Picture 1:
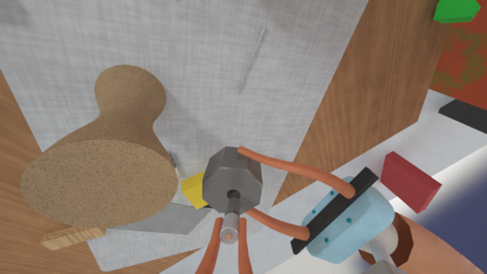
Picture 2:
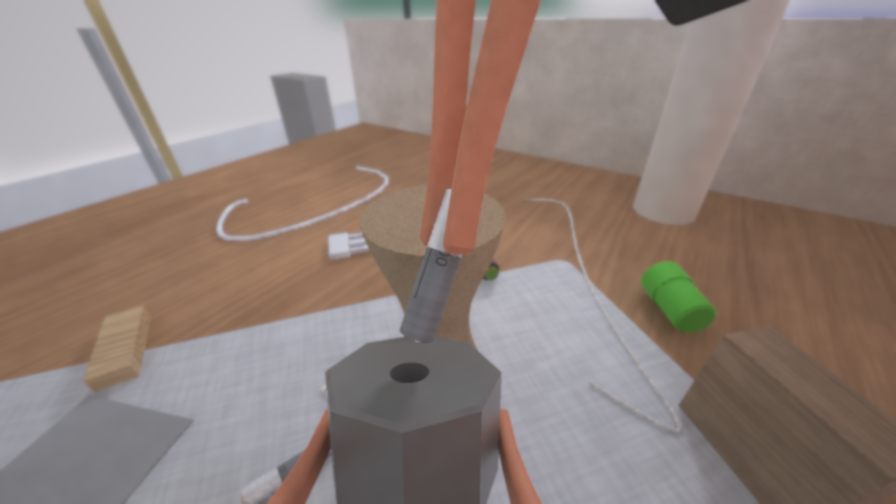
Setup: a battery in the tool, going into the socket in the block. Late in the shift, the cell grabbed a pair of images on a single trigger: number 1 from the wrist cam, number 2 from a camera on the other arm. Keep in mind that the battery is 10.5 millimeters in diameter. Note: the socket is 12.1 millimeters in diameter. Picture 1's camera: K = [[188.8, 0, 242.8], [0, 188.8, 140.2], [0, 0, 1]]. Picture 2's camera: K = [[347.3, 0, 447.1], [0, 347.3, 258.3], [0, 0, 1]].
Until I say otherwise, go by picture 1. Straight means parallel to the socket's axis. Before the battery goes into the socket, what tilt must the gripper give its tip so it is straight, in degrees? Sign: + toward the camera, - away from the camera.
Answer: +21.2°

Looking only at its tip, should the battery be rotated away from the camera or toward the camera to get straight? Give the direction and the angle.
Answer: Toward the camera, 21.2°

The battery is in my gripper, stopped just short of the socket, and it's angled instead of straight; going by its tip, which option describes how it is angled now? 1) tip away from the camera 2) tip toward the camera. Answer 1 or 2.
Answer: 1

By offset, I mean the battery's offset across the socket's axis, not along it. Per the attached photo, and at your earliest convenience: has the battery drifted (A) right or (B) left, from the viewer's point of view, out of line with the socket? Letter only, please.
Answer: A

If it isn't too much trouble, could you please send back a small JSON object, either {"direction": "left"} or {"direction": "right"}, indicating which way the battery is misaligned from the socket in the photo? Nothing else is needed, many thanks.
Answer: {"direction": "right"}

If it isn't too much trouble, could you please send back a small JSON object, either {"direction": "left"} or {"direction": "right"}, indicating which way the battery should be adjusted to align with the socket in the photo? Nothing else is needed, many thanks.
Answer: {"direction": "left"}

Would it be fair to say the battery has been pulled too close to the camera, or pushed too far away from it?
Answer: pulled

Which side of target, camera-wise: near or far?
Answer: Near.

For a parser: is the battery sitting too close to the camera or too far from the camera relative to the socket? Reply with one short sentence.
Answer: It is too close to the camera.

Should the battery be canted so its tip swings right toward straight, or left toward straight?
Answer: Left

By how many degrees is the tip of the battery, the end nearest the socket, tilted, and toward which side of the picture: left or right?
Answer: 1.9° to the right
